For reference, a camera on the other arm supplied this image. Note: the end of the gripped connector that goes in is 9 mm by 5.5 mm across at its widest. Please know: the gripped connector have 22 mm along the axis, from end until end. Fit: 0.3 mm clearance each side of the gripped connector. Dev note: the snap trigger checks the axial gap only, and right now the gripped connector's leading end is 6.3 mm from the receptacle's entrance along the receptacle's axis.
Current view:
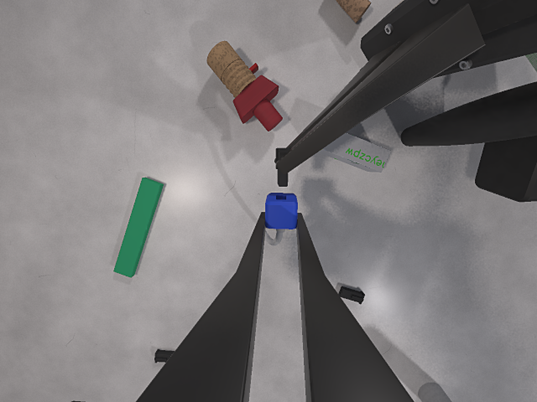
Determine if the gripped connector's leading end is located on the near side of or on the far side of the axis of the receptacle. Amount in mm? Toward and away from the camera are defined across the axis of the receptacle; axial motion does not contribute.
Far side, 4.5 mm

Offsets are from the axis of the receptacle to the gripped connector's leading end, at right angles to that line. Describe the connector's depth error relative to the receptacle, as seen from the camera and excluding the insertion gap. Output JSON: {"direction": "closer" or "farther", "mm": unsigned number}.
{"direction": "farther", "mm": 4.5}

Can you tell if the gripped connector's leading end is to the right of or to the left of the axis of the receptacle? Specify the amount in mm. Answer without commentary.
Right, 0.6 mm

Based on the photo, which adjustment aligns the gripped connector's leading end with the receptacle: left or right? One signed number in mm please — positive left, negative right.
0.6

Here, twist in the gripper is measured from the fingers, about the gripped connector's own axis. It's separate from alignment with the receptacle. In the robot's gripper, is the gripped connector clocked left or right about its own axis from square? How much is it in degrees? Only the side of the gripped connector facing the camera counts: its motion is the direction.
Hard to tell from this view: somewhere between 8° left and 24° right. I'd look again from closer, or from another side.

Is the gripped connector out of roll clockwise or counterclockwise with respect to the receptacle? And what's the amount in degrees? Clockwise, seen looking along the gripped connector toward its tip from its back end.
Unclear from this view: probably between 3° clockwise and 29° counterclockwise. I'd look again from closer, or from another side.

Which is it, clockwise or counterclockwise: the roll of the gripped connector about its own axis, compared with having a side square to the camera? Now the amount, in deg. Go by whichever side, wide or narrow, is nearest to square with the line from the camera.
Hard to tell from this view: probably between 13° clockwise and 19° counterclockwise. A closer look or another angle would help.

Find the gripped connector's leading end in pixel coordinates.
(282, 185)

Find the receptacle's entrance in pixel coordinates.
(281, 197)

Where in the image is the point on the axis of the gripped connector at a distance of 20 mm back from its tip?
(283, 151)

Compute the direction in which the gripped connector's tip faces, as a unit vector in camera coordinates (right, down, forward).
[0.00, 0.96, 0.28]

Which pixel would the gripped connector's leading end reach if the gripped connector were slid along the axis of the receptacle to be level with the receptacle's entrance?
(282, 195)

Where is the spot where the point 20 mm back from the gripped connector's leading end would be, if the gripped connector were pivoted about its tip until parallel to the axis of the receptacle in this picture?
(283, 151)
